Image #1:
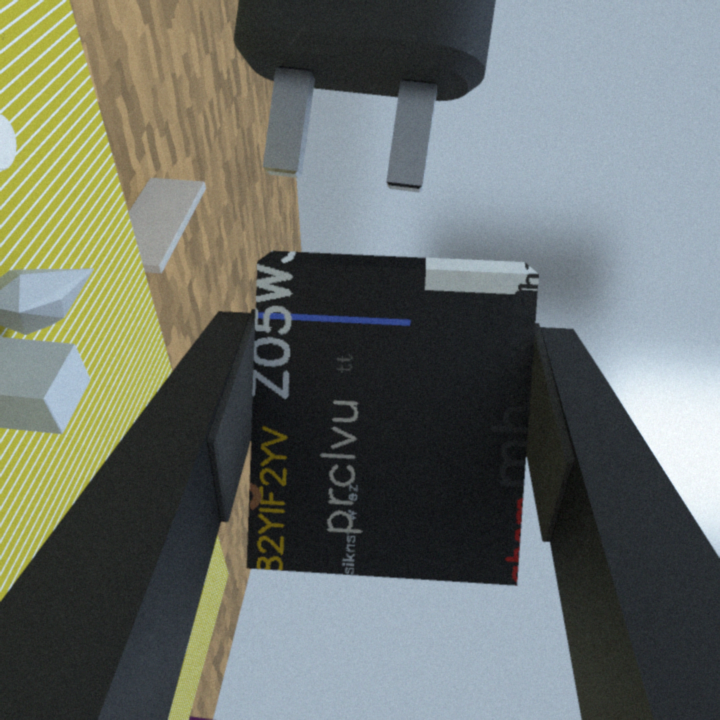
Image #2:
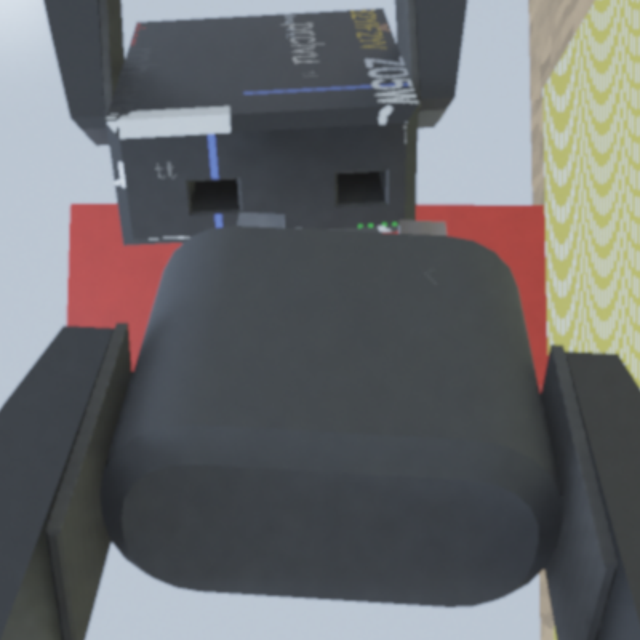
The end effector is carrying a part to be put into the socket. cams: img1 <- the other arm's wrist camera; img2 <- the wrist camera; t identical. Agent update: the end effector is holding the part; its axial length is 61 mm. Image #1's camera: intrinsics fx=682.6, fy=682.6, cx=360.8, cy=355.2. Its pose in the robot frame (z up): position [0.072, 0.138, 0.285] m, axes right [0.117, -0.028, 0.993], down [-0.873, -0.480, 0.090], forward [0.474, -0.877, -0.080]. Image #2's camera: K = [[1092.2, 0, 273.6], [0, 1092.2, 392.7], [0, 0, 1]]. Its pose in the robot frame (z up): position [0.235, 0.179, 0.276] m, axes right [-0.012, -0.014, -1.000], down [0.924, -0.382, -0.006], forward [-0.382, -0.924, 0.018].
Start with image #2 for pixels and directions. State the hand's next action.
Swing the part's back end 5° right and 2° to the near side, pivoting on its tip. Twist it 4° counterclockwise, as seen from its back end. Move the part 0.7 cm left. Then push it straight in.

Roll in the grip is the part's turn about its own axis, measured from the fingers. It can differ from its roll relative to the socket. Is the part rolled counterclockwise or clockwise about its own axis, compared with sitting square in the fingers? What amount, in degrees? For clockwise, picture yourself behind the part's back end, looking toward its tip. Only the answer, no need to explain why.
0°
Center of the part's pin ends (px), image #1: (342, 181)
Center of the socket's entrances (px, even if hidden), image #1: (378, 258)
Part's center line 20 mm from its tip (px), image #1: (358, 67)
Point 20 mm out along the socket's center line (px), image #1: (384, 144)
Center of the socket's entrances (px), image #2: (288, 192)
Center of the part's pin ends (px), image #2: (341, 228)
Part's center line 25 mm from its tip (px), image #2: (336, 327)
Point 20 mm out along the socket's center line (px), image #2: (292, 253)
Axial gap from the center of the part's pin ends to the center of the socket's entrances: 1.3 cm
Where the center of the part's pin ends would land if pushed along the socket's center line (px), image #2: (335, 189)
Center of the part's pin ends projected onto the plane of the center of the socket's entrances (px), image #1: (339, 257)
